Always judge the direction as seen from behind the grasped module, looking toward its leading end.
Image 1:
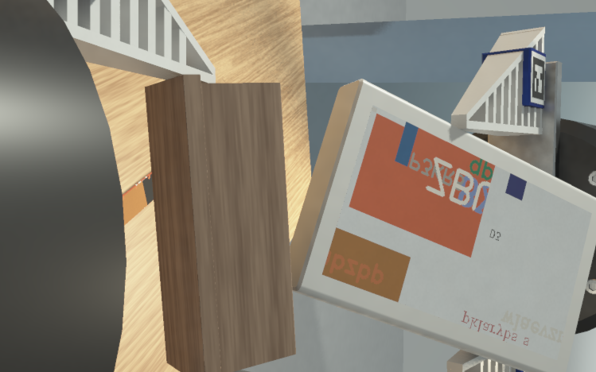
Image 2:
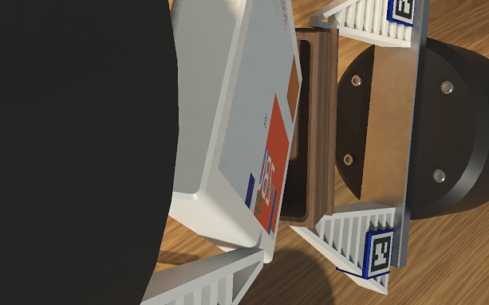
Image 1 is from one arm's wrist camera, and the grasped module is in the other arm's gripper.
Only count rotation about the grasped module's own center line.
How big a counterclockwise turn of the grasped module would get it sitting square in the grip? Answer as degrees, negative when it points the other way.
5
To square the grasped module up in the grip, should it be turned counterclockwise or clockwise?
Counterclockwise
